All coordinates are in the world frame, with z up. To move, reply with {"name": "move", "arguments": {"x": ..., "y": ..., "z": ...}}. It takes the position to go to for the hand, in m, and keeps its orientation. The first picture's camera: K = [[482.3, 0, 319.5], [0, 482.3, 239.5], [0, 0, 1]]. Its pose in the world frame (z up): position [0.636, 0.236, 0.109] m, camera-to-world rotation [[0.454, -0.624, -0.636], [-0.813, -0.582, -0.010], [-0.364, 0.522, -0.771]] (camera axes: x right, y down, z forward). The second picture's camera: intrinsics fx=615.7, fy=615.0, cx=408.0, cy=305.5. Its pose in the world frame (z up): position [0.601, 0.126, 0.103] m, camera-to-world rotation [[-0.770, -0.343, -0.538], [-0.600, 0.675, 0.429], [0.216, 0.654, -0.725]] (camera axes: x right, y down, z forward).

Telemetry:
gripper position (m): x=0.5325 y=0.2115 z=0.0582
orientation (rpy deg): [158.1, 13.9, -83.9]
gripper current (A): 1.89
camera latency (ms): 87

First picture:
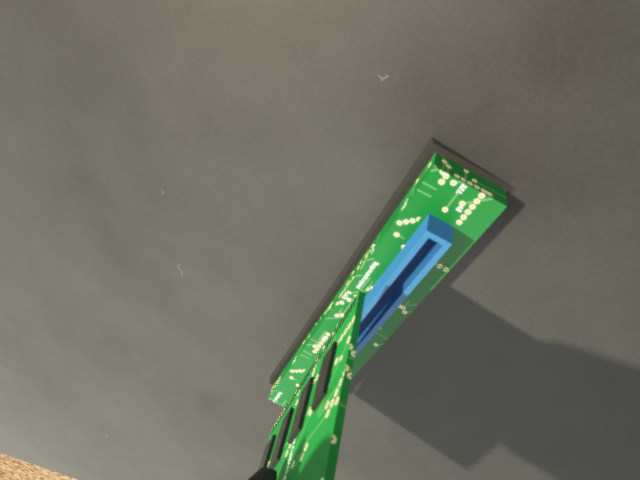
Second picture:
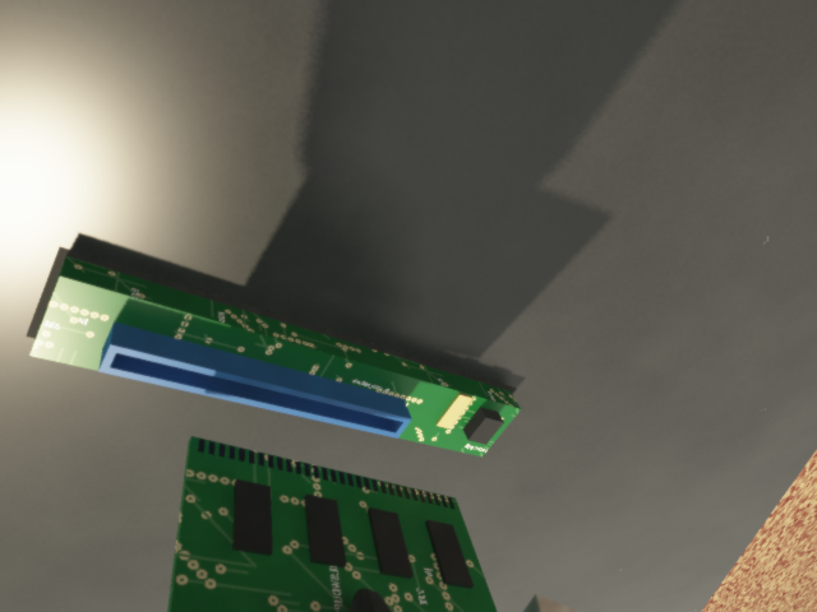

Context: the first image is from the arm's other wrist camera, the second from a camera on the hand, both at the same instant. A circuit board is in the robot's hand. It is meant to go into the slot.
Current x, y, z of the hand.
x=0.5325 y=0.2115 z=0.0582
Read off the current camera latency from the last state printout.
87 ms
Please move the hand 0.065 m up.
{"name": "move", "arguments": {"x": 0.5325, "y": 0.2115, "z": 0.1232}}
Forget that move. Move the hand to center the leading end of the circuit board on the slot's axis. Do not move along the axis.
{"name": "move", "arguments": {"x": 0.5492, "y": 0.2054, "z": 0.0573}}
